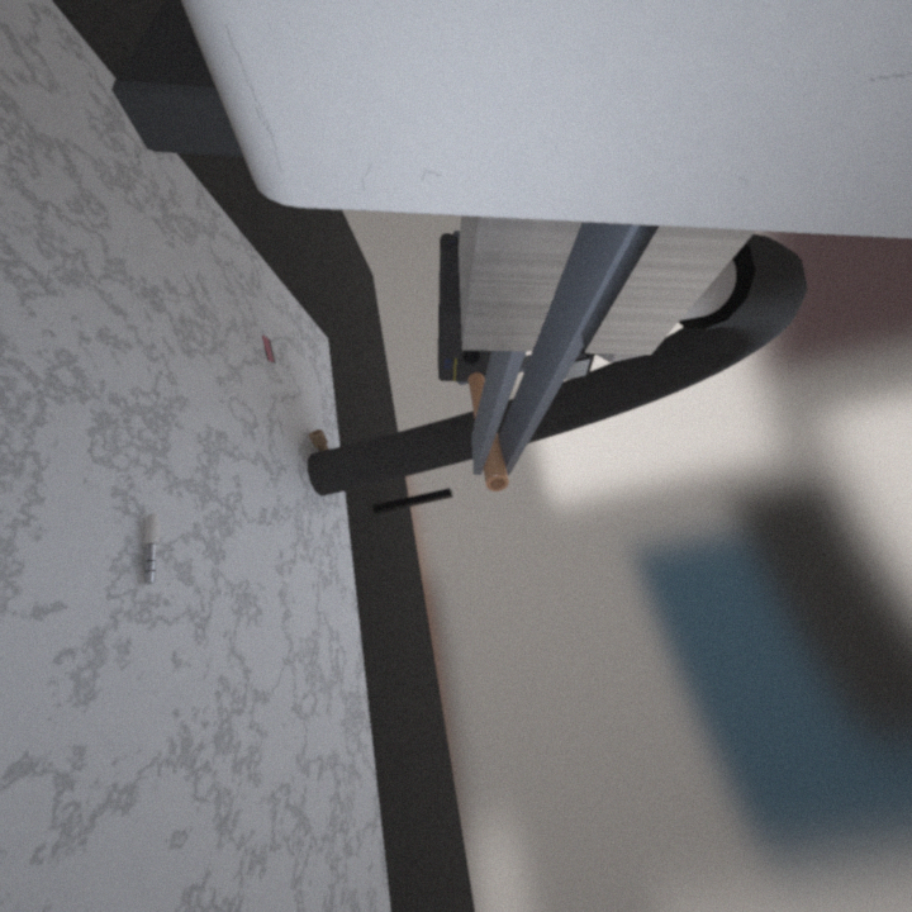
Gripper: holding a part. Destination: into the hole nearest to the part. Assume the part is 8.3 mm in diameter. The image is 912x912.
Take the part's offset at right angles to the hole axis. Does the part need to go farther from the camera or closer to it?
Farther from the camera, by 6.7 mm.

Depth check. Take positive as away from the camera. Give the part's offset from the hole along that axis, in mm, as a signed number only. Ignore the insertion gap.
-6.7

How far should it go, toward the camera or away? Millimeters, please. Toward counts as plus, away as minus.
-6.7 mm
